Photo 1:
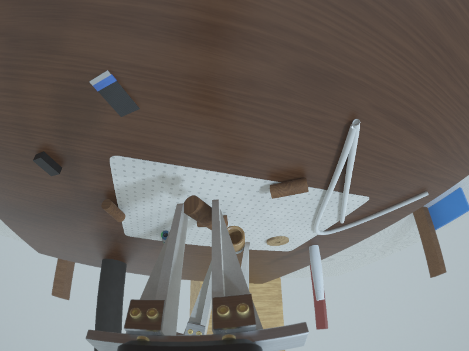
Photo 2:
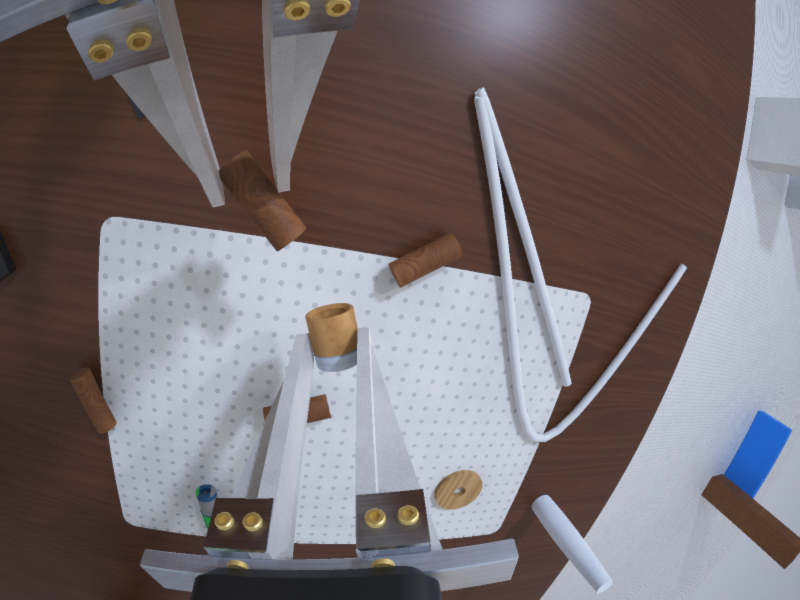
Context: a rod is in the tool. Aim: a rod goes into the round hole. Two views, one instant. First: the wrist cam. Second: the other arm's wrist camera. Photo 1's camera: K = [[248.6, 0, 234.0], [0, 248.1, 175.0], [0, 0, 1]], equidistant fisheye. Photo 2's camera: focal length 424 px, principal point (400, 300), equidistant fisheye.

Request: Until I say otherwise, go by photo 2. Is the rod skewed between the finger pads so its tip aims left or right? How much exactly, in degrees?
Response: right, 27°
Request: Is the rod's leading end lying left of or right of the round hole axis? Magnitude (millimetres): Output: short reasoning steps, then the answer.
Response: Tip at (291, 239), round hole at (329, 310)
Gap along the axis ≈ 33.0 mm
Pushed straight in, it lands at (308, 318)
Its miss has a component of 21.8 px left
Scale that way ≈ 2.4 px/mm
Offset = 21.8 / 2.4 = 9.1 mm
So: left, 9.1 mm
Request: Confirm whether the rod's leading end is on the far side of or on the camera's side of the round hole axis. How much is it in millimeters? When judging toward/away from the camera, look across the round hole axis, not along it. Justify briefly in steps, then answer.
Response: Photo 2: tip at (291, 239), round hole at (329, 310)
Photo 1: tip at (220, 225), round hole at (233, 235)
Let g be the gap along the axis, d the offset away from photo 2's camera, and s the offset to the right in photo 2
s ≈ -9.1 mm
In photo 2 it looks 30.3 mm out along the axis: 0.96 g + 0.28 d + 0.01 s = 30.3
In photo 1 it looks 9.8 mm out along the axis: 0.41 g + 0.91 d - 0.1 s = 9.8
Solving: g = 33.2 mm, d = -5.2 mm
So: camera's side, 5.2 mm
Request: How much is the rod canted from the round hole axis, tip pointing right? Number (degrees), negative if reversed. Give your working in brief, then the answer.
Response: Tip at (291, 239)
30 mm back along its center line: (244, 179)
If it were straight, that would be at (277, 164)
The difference has a component of 34.7 px left
At about 2.58 px/mm, that's 34.7 / 2.58 = 13.4 mm
Its rear end leans asin(13.4 / 30) = 27° that way, so its tip points right
So: +27
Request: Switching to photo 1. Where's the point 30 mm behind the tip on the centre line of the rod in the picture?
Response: (197, 209)
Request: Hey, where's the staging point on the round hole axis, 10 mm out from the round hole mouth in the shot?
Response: (232, 230)
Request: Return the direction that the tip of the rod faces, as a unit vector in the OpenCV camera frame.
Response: [0.49, 0.51, 0.70]
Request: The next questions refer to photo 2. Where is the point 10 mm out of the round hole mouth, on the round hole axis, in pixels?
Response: (324, 288)
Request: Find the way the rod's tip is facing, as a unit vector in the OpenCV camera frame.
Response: [0.56, 0.75, 0.36]
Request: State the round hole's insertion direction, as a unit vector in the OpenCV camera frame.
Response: [0.15, 0.95, 0.28]
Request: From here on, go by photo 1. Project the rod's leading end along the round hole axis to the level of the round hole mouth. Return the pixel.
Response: (223, 240)
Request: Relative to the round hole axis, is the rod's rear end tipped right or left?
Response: left
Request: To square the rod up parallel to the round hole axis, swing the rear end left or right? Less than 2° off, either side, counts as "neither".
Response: right
